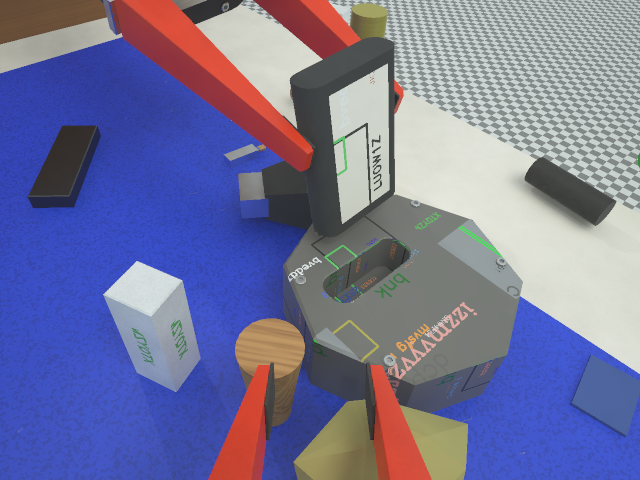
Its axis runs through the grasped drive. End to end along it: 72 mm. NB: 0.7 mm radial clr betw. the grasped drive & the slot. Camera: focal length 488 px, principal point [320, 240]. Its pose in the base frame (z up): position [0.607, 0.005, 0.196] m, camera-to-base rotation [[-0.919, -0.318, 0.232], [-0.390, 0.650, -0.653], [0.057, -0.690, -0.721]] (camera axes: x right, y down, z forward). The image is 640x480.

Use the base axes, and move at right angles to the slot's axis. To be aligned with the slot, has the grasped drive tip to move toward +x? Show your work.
Move to the right ≈ 10.7 mm, along [-0.98, -0.22, 0.00]
Move further from the camera ≈ -25.7 mm, along [0.22, -0.98, 0.00]
x: 10.7 × -0.98 + -25.7 × 0.22 = -16.1 mm
So: no
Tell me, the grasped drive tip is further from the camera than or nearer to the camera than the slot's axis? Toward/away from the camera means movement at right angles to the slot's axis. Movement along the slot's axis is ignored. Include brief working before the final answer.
Bottom at [355, 207], slot at [368, 267]
Gap along the axis ≈ 12.0 mm
Pushed straight in, it lands at [352, 225]
Its miss has a component of 39.0 px further from the camera
Scale that way ≈ 1.52 px/mm
Offset = 39.0 / 1.52 = 25.7 mm
So: further
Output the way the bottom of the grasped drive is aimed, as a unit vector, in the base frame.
[-0.16, -0.03, -0.99]
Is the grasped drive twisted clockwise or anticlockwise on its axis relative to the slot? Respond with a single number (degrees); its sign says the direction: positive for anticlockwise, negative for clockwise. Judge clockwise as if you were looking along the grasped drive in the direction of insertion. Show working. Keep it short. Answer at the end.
Across its bottom, its midline runs from [318, 233] to [388, 183]
Matched to the slot, that would run from [318, 233] to [388, 183]
So it's rolled about 0°
So: 0
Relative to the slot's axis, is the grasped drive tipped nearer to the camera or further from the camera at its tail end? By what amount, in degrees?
0°
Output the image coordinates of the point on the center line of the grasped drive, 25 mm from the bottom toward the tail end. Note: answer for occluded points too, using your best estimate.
[351, 164]
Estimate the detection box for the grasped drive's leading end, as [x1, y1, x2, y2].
[313, 181, 394, 236]
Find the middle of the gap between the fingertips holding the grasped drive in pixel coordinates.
[355, 131]
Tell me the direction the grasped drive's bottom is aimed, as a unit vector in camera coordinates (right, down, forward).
[0.11, 0.71, 0.69]
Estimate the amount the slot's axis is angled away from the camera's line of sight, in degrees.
41
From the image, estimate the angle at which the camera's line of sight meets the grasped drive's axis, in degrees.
49
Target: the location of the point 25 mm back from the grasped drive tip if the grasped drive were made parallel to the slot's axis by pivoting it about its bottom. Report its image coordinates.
[361, 165]
